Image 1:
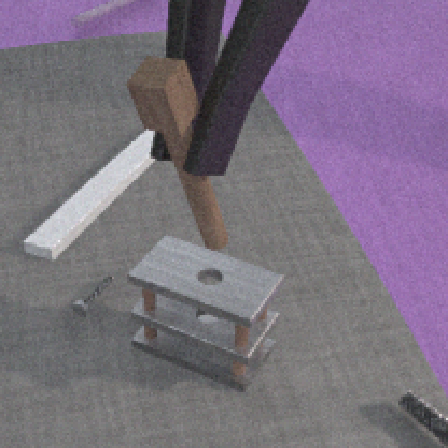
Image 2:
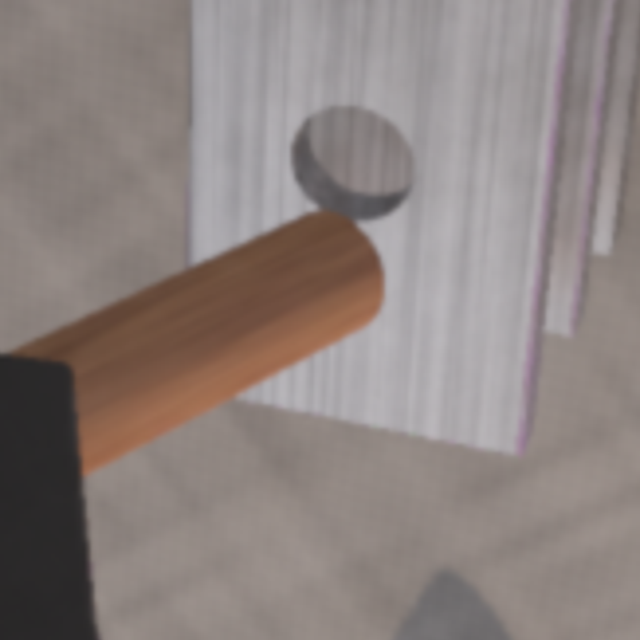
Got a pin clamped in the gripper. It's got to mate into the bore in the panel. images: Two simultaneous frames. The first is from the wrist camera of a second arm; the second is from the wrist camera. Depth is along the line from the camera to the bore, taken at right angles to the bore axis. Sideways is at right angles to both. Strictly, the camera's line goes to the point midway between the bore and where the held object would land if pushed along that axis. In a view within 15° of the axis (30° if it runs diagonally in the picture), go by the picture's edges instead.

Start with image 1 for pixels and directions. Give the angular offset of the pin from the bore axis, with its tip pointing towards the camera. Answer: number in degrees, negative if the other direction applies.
-15
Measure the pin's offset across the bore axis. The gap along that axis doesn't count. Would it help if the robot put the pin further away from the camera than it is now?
No
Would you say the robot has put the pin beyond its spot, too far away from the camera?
Yes
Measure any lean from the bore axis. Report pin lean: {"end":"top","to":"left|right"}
{"end":"top","to":"left"}
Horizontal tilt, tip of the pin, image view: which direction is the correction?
Left
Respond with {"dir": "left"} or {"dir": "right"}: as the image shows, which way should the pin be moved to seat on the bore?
{"dir": "left"}
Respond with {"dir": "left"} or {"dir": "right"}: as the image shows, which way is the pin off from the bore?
{"dir": "right"}
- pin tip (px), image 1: (216, 240)
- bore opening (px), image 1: (209, 276)
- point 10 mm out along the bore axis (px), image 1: (210, 255)
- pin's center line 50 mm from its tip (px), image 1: (181, 141)
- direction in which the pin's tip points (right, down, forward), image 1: [0.25, 0.42, 0.87]
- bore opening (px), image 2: (352, 164)
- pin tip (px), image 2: (332, 272)
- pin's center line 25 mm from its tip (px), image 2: (89, 392)
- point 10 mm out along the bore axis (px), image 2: (310, 225)
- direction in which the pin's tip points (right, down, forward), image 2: [0.69, -0.33, 0.64]
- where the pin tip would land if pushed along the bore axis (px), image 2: (391, 177)
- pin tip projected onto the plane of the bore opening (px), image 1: (215, 272)
